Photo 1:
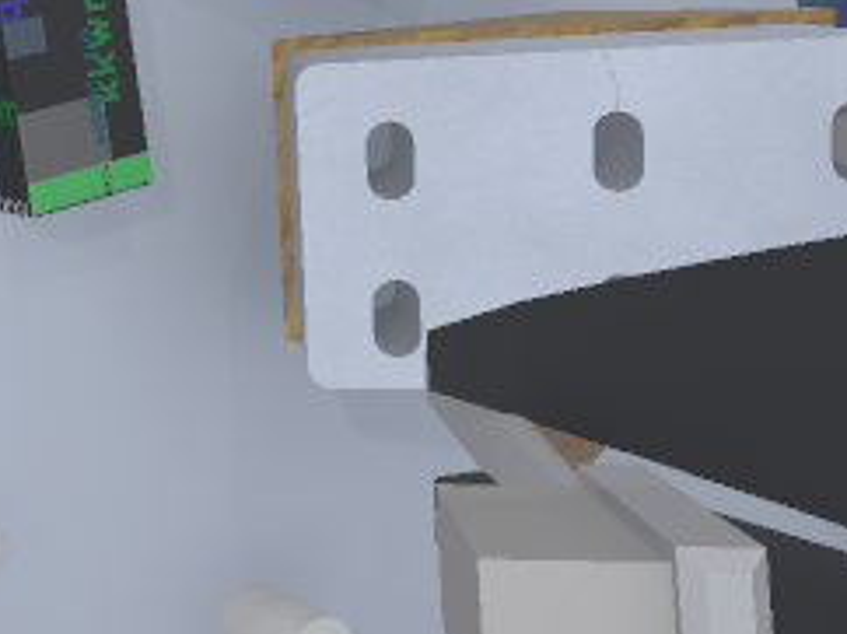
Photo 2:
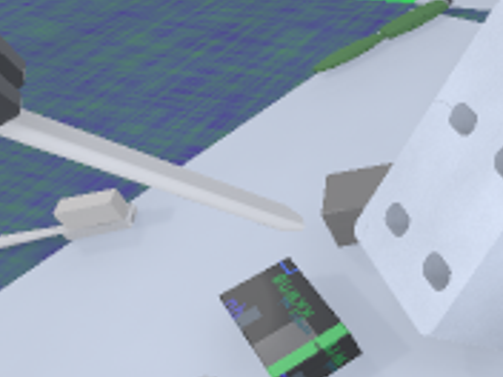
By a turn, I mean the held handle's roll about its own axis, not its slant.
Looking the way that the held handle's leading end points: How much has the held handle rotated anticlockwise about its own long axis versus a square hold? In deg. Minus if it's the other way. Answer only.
0
